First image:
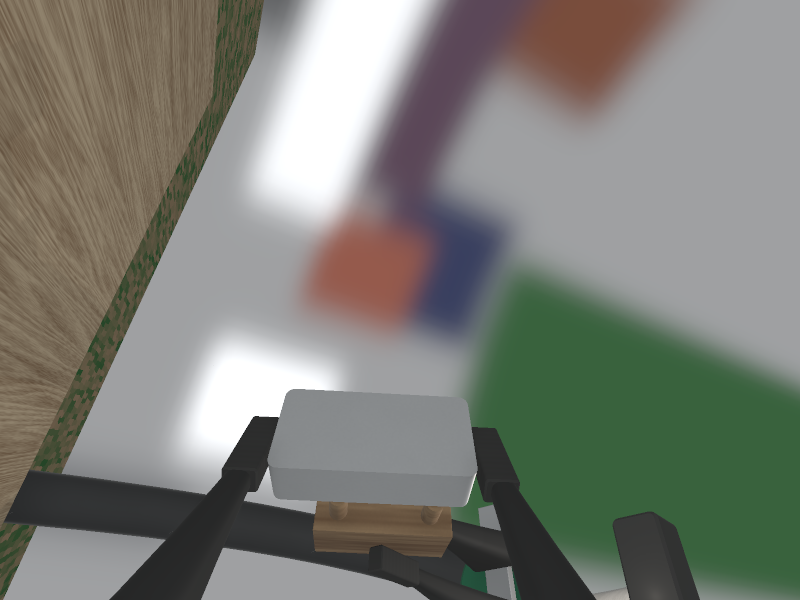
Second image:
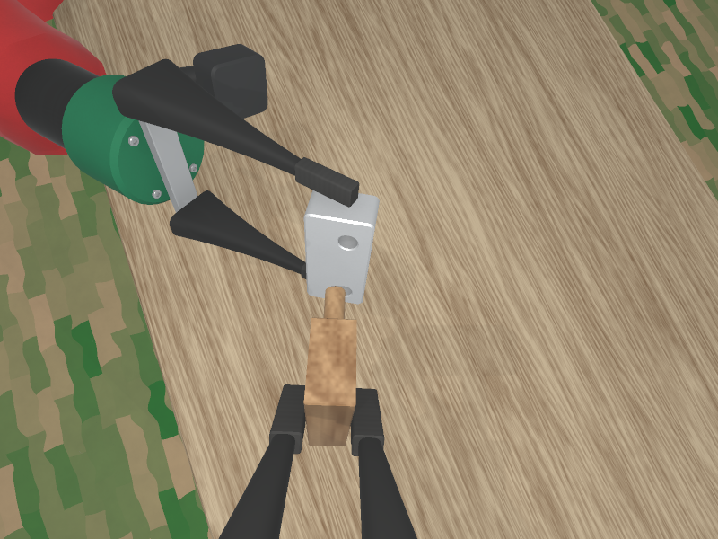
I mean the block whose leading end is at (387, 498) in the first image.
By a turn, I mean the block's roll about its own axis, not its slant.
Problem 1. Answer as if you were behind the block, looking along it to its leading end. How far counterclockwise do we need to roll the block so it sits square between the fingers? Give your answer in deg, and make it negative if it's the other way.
0
